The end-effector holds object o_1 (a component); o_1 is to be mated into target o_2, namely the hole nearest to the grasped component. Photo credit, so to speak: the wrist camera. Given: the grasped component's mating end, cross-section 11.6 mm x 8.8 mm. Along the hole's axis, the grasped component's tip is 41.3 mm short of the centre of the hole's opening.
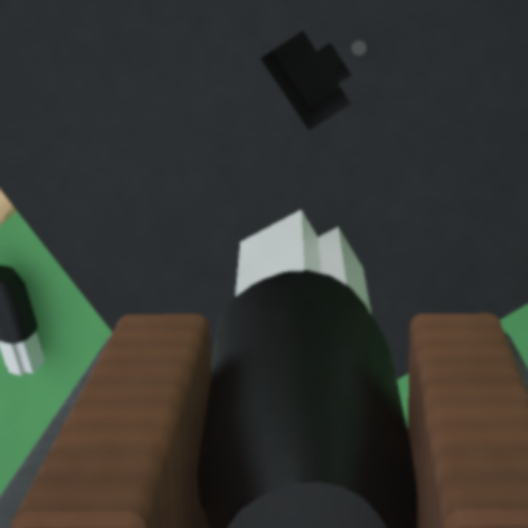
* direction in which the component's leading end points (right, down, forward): [-0.07, -0.33, 0.94]
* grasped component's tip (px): [300, 272]
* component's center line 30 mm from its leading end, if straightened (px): [289, 443]

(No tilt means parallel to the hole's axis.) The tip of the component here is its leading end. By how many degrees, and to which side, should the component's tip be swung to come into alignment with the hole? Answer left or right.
3 degrees, right

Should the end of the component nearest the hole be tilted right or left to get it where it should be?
right
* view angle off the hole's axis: 11°
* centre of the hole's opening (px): [306, 81]
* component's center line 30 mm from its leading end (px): [309, 464]

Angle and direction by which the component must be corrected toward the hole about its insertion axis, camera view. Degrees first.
4° counterclockwise

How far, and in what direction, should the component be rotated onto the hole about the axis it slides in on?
4 degrees counterclockwise
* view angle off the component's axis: 26°

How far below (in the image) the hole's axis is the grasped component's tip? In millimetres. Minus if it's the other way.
10.8

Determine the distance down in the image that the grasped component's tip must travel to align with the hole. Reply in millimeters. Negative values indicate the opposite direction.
-10.8

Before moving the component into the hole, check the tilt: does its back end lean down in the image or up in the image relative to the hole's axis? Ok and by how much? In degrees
down, 3°
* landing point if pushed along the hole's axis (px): [308, 158]
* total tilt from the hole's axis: 4°
